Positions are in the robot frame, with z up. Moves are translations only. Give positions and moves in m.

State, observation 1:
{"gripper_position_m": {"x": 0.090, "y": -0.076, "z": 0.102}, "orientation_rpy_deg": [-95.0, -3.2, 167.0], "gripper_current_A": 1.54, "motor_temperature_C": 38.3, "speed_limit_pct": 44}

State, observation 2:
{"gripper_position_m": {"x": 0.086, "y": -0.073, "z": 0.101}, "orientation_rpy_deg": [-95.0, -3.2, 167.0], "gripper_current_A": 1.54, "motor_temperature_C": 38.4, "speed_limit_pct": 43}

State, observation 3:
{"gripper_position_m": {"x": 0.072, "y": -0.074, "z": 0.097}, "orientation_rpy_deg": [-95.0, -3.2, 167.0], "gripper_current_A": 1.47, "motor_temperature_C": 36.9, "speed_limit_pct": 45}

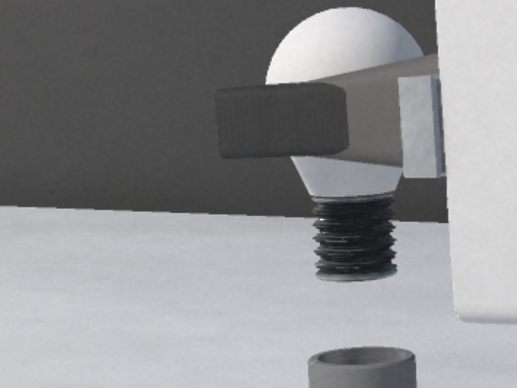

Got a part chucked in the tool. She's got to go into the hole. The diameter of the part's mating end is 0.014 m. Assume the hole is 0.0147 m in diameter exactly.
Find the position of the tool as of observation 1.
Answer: {"x": 0.090, "y": -0.076, "z": 0.102}
